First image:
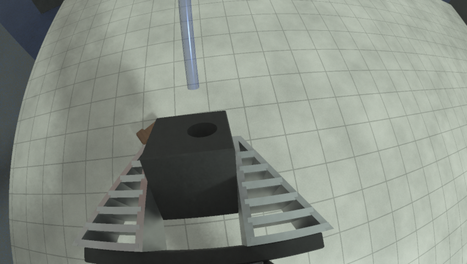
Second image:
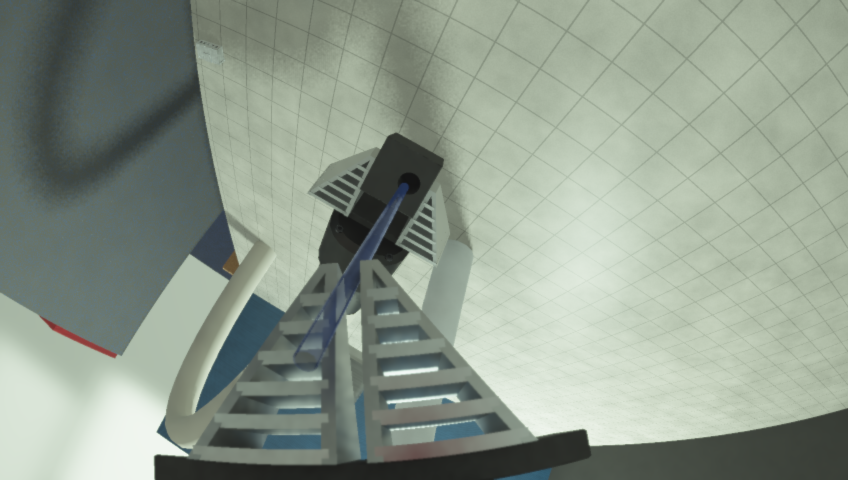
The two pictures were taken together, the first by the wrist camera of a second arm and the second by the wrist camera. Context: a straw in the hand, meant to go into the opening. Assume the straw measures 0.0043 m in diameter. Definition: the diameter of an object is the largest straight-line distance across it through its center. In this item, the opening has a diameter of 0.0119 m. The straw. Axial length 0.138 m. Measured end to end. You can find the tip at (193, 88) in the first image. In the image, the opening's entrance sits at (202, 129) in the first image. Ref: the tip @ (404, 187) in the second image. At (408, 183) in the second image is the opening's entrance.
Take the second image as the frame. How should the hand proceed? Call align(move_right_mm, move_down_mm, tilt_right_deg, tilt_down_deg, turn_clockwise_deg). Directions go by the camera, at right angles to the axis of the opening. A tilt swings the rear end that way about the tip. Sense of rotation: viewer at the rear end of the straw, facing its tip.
align(0.5, 1.4, 0, 0, 0)
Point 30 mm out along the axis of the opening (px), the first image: (192, 51)
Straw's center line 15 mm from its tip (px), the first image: (188, 46)
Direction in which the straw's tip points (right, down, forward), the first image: [0.05, 0.87, 0.48]
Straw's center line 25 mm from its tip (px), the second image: (397, 198)
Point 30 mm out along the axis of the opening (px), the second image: (401, 195)
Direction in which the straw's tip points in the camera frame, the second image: [0.07, -0.31, 0.95]
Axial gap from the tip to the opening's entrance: 16.7 mm
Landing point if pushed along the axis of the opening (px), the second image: (407, 180)
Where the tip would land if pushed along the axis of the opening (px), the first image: (199, 128)
